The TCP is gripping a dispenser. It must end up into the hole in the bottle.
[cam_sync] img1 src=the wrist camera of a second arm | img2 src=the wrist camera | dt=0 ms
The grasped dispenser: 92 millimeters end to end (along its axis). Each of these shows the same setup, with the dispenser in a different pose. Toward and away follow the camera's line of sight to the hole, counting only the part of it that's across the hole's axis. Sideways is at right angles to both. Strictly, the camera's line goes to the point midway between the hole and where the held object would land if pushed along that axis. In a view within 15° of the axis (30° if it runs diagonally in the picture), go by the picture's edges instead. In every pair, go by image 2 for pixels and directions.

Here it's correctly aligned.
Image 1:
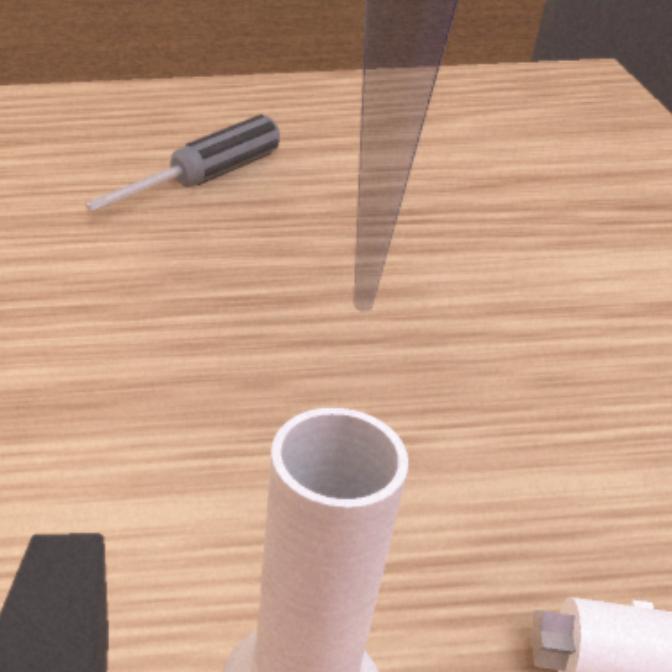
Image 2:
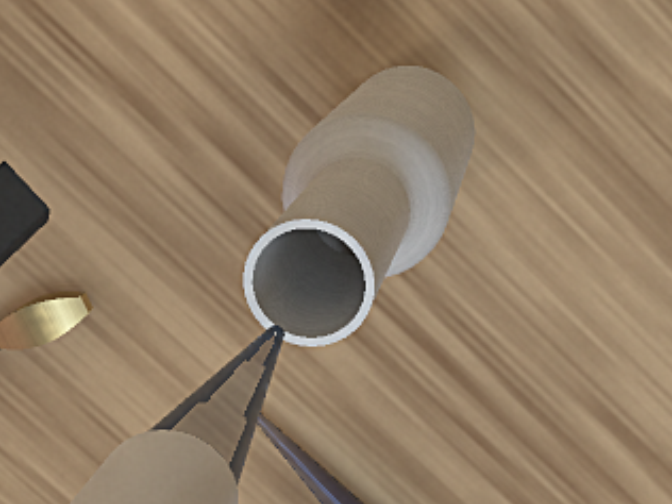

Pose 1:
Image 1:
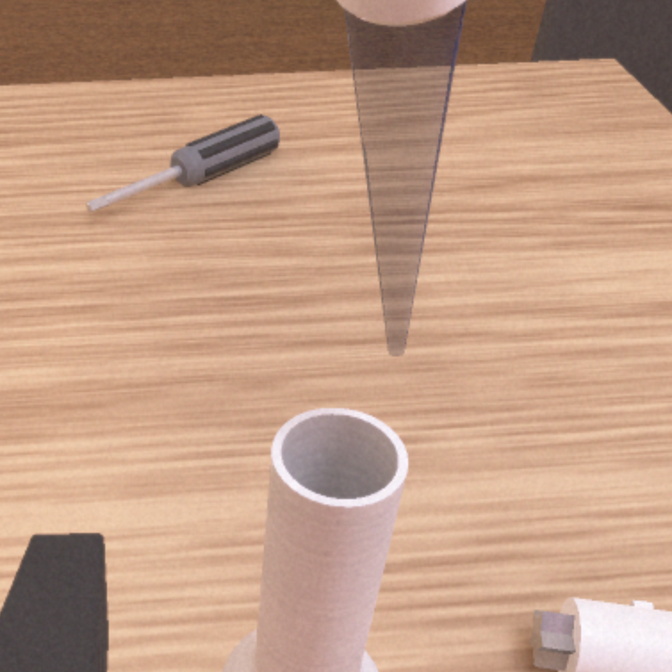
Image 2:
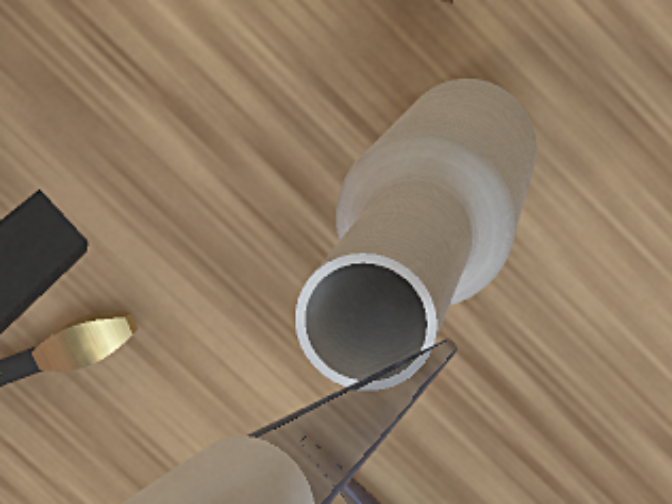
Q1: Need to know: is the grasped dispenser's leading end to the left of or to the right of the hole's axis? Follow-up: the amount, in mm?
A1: 11 mm right
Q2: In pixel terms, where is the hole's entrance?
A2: (365,322)

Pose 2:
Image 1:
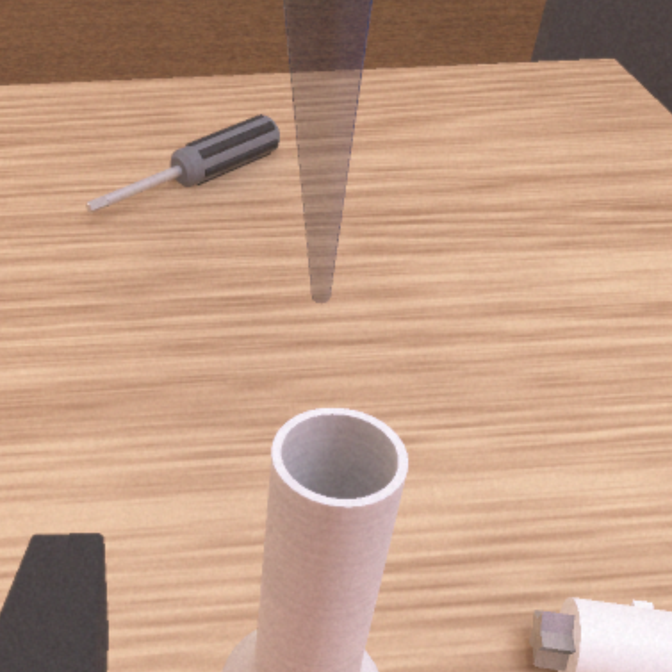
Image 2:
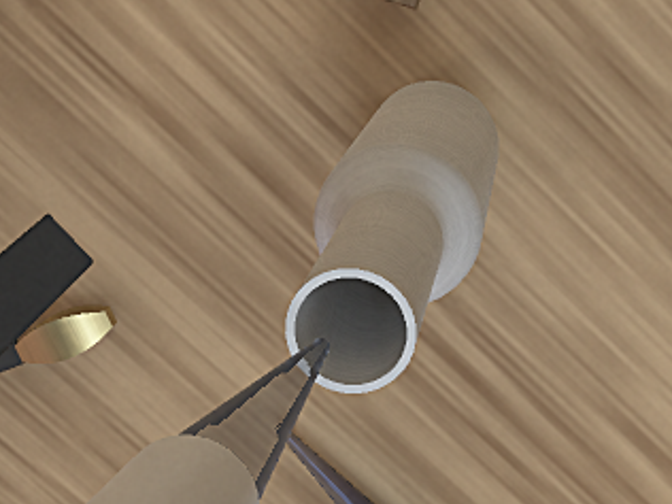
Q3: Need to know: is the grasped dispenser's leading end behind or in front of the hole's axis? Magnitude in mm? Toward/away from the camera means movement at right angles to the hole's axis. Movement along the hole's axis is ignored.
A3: 5 mm in front
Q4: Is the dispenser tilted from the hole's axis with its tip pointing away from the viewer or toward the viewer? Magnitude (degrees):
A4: 0°
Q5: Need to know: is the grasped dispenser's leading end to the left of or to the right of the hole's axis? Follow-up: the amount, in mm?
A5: 3 mm left
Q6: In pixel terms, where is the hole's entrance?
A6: (350,331)

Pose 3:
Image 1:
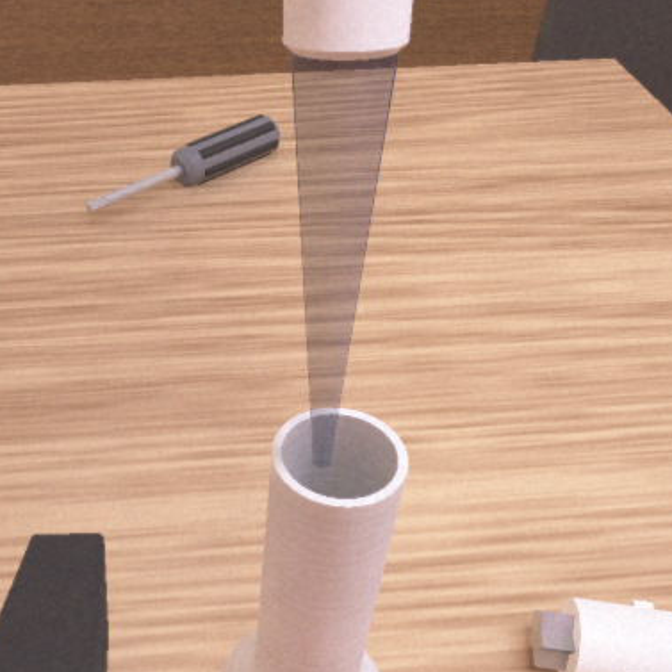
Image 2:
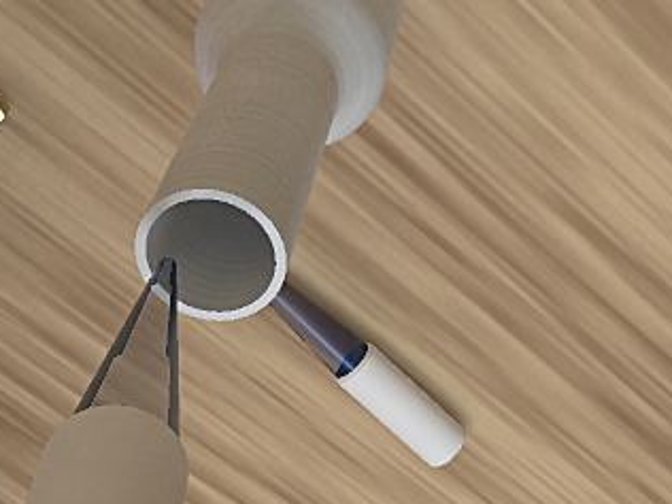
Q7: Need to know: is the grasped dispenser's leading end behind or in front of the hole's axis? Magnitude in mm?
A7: 2 mm behind
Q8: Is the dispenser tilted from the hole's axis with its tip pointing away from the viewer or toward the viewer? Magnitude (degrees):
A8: 12° away
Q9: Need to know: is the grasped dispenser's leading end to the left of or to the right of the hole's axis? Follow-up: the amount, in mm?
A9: 5 mm left
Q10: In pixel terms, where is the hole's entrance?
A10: (210,256)
